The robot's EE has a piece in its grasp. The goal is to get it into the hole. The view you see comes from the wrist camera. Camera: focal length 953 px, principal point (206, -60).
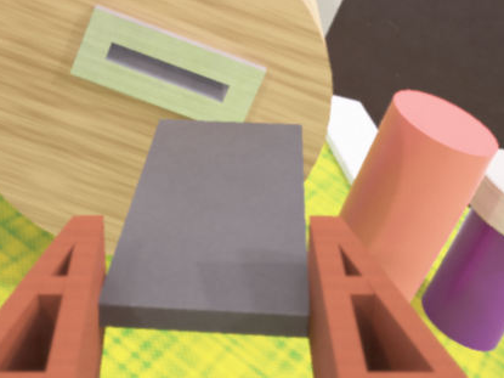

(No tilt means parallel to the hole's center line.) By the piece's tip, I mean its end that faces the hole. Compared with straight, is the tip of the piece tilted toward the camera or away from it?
The tip is tilted 5° away from the camera.
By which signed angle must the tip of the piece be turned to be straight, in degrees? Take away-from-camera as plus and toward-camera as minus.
-5°
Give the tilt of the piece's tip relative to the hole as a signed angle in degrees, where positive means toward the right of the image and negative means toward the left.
+3°
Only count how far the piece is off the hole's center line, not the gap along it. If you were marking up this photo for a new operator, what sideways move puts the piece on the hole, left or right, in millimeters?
Left, 14.1 mm
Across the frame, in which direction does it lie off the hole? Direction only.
right
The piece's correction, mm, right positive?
-14.1 mm
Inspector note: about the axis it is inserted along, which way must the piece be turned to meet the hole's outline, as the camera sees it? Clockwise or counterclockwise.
clockwise
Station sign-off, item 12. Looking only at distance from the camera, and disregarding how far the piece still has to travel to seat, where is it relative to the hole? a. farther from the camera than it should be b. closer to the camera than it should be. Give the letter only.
b
